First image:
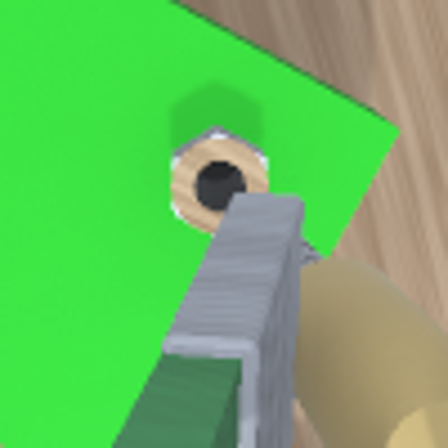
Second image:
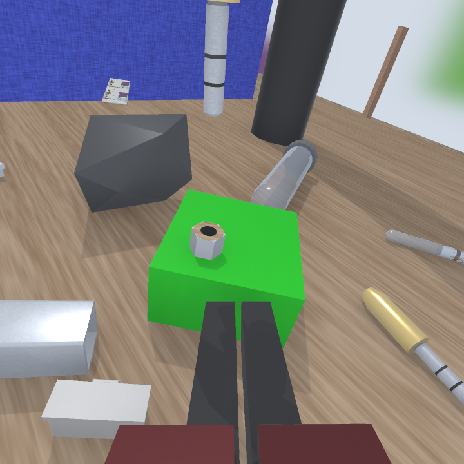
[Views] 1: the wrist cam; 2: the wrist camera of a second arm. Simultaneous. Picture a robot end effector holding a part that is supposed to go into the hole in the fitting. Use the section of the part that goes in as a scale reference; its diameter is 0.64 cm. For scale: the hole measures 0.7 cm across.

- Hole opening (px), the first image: (219, 186)
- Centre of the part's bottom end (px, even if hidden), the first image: (280, 256)
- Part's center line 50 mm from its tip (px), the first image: (390, 393)
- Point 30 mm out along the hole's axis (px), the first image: (226, 223)
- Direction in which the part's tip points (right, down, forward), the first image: [-0.16, -0.23, 0.96]
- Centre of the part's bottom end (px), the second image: (212, 114)
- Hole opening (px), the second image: (208, 231)
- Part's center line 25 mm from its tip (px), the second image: (216, 22)
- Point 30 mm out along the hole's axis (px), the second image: (219, 165)
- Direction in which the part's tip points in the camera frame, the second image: [-0.08, 0.80, 0.60]
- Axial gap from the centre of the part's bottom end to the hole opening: 47.8 mm
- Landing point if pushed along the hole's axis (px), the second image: (196, 231)
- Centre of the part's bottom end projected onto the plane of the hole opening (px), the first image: (258, 190)

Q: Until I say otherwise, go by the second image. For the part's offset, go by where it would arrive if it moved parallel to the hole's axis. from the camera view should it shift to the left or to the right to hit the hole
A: to the right

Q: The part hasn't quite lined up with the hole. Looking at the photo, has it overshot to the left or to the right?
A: It has overshot to the left.

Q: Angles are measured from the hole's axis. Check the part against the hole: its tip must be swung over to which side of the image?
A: Left

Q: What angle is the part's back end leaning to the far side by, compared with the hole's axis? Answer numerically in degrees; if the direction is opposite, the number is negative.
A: -1.3

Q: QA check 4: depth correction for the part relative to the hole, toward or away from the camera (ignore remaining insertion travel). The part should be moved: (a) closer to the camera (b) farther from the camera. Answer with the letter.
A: b

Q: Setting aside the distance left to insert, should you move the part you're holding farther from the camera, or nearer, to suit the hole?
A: Farther
